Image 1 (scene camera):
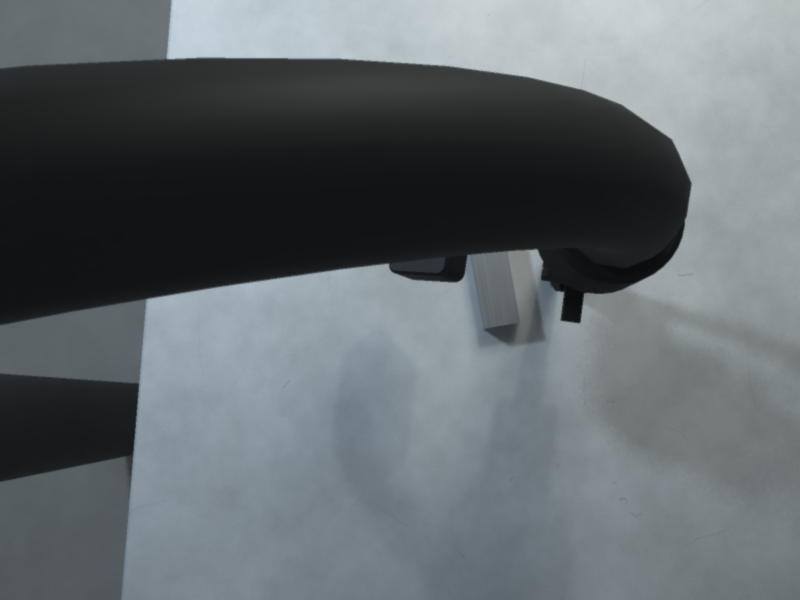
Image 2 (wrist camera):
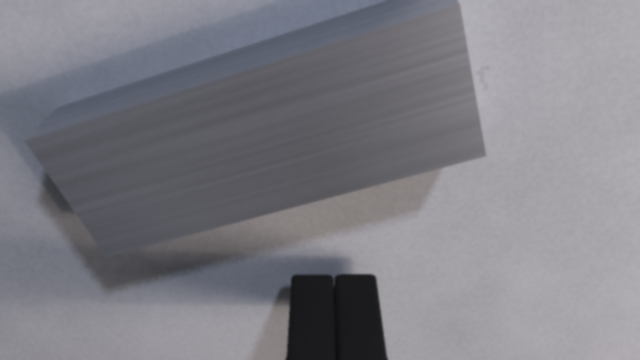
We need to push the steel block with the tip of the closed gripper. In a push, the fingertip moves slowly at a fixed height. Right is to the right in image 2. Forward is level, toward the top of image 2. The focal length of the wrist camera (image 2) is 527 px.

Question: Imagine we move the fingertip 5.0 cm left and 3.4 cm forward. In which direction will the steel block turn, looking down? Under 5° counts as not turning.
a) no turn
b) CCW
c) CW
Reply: c

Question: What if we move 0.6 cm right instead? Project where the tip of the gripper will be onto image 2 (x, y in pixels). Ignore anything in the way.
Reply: (361, 297)

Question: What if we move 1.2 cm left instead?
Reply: (273, 297)
